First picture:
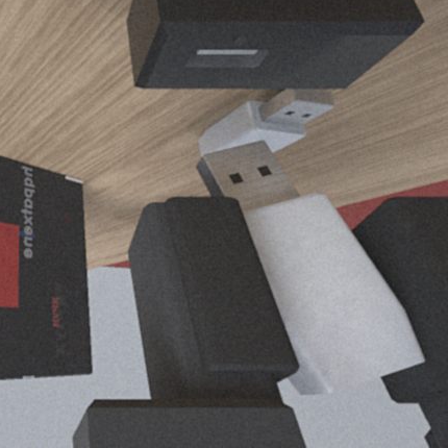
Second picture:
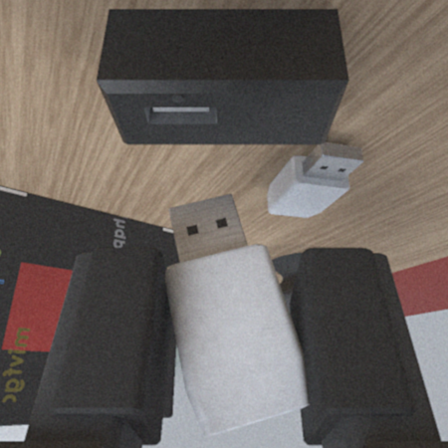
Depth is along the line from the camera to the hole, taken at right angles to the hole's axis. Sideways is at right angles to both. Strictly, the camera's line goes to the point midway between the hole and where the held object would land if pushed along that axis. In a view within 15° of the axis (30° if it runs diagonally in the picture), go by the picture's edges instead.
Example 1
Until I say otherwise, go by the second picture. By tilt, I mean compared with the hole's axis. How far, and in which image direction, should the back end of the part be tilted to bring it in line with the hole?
14° to the left
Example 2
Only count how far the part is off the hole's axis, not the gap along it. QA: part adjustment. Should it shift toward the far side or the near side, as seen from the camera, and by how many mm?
Near side, 12 mm
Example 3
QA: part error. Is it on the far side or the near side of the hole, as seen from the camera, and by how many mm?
Far side, 12 mm
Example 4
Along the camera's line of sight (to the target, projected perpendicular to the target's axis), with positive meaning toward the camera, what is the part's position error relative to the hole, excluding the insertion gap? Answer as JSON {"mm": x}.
{"mm": -12}
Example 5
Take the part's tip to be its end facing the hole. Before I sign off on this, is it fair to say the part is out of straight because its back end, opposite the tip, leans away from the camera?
No
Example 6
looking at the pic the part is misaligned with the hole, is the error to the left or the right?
to the right
